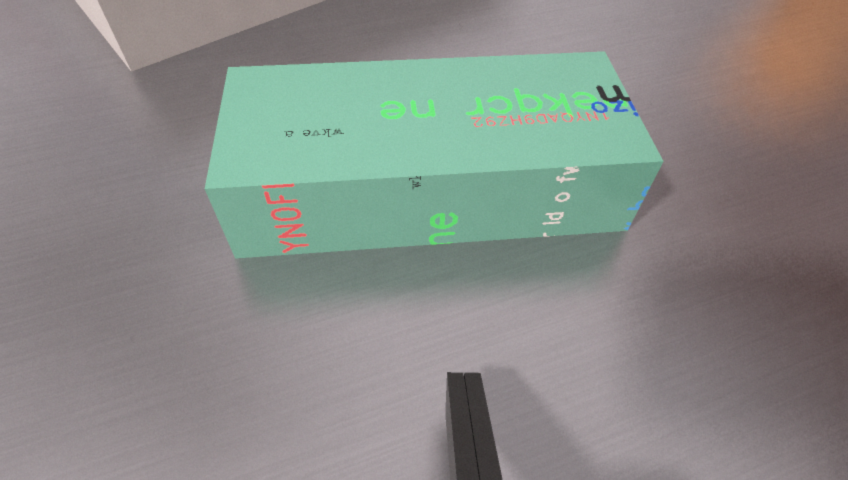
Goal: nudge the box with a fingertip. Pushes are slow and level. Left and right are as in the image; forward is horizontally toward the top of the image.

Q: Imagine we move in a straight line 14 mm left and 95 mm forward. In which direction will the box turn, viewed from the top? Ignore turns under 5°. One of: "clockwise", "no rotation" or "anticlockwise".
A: clockwise
